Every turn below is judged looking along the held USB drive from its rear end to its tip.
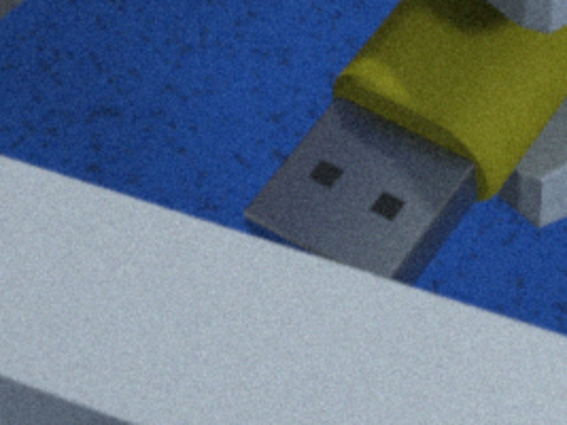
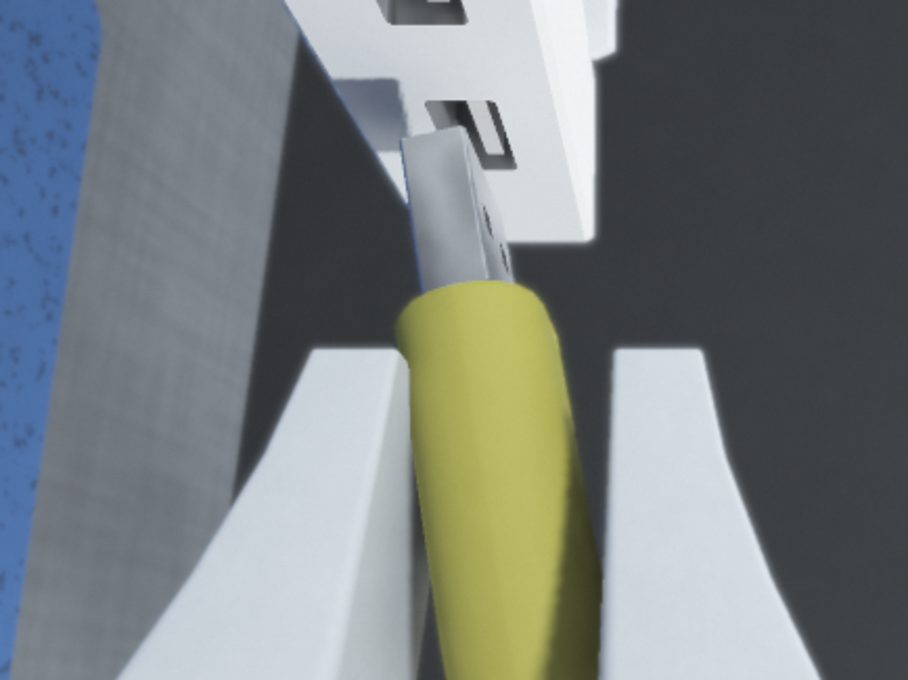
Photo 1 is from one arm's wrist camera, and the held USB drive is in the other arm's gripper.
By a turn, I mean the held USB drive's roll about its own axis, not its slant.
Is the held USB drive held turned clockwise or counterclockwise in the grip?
Counterclockwise
